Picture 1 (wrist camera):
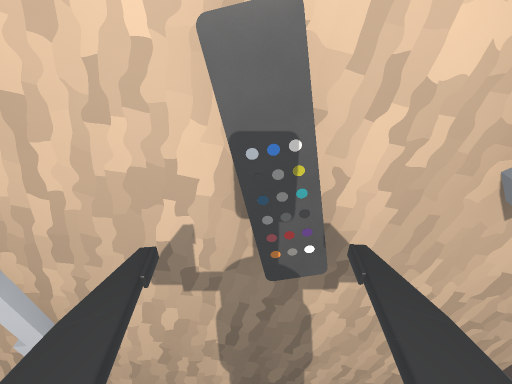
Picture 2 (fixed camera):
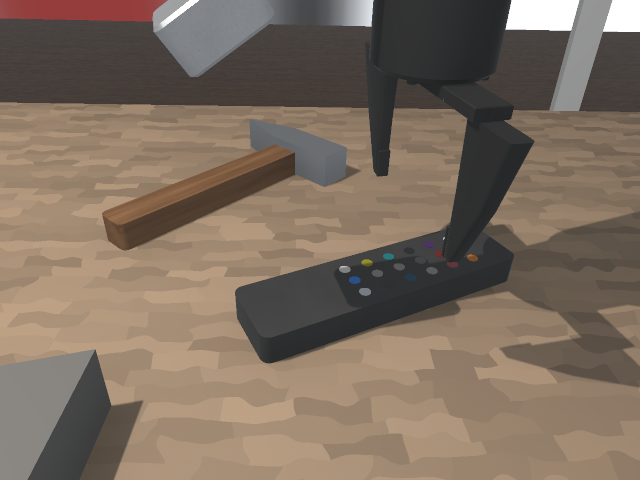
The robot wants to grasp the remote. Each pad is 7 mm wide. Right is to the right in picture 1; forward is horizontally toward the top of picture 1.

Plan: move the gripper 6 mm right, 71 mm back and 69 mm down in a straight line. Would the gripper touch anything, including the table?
Yes.
